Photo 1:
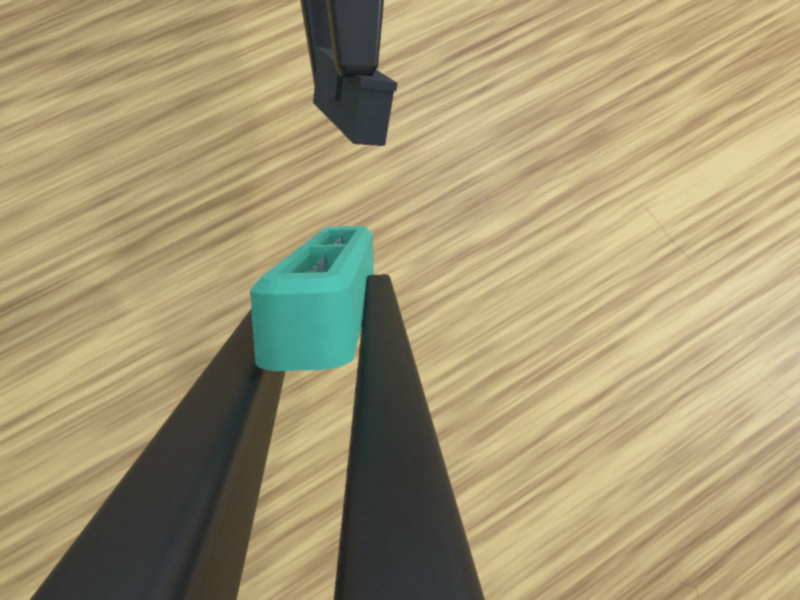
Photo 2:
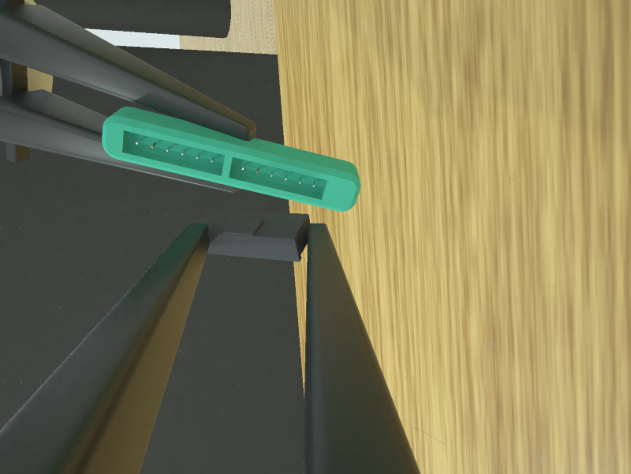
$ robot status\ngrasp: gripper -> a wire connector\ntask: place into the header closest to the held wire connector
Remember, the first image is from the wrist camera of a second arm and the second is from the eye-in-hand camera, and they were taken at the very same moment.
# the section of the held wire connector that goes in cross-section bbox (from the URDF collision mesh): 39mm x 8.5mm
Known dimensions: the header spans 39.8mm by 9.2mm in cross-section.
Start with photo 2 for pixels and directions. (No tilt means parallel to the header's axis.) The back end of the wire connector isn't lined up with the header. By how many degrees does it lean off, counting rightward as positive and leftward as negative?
-17°
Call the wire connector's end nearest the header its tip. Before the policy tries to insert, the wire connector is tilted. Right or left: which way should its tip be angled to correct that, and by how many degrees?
Left, 17 degrees
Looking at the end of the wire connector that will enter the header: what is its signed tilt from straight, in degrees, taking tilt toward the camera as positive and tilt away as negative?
11°
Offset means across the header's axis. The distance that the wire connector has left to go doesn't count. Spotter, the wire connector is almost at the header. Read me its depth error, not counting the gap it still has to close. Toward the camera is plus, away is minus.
-4.2 mm
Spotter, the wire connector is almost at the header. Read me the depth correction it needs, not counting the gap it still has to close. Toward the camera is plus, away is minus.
+4.2 mm
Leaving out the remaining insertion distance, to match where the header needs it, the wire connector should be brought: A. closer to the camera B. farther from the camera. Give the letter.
A
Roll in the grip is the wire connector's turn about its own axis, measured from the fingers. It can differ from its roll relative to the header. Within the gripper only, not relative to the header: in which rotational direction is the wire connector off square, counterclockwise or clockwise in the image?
Counterclockwise
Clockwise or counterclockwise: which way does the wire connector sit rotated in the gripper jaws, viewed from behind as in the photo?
Counterclockwise
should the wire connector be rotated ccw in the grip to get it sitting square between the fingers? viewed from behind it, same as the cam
no
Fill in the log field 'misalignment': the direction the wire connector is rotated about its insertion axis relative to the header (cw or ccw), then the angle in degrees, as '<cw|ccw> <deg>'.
ccw 23
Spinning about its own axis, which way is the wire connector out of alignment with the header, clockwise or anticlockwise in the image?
It's out anticlockwise.
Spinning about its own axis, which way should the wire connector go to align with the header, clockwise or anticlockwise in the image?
It should go clockwise.
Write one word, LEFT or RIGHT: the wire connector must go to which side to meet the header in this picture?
RIGHT
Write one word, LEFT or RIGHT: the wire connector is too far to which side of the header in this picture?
LEFT
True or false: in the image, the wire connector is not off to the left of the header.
False
